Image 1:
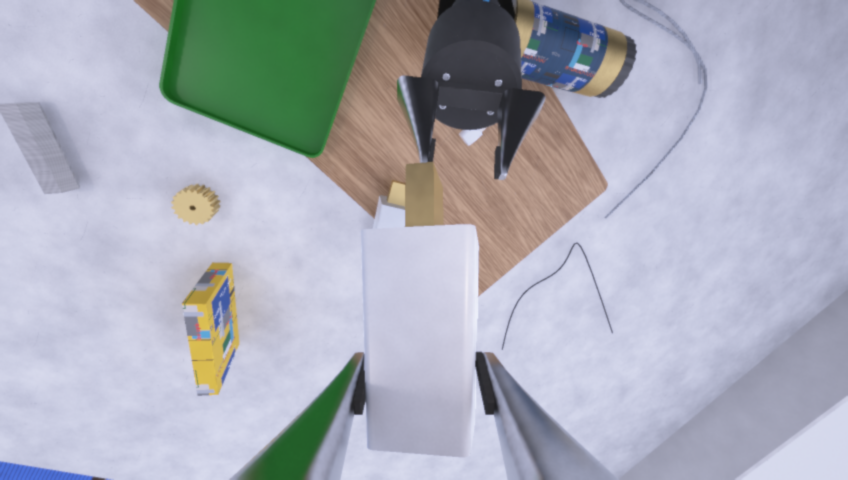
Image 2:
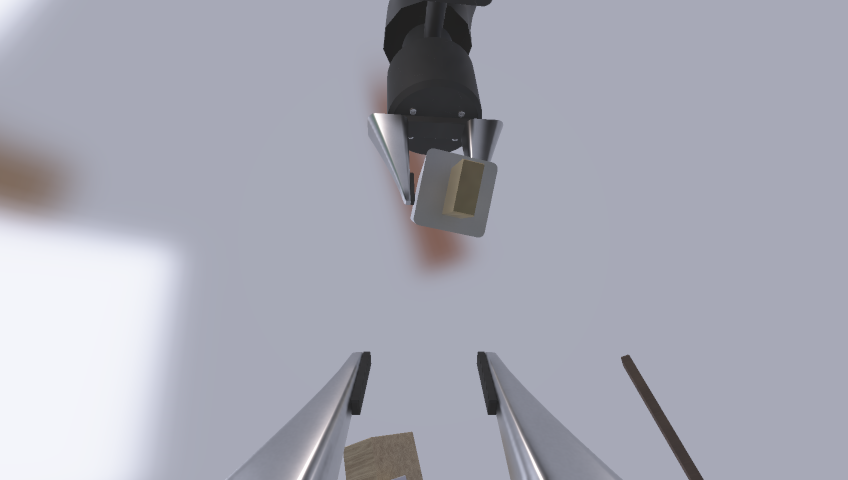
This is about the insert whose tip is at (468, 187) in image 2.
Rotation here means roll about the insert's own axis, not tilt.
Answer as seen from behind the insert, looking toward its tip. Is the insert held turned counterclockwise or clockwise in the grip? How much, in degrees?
Counterclockwise, 11°

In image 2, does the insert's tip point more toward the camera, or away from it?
Toward
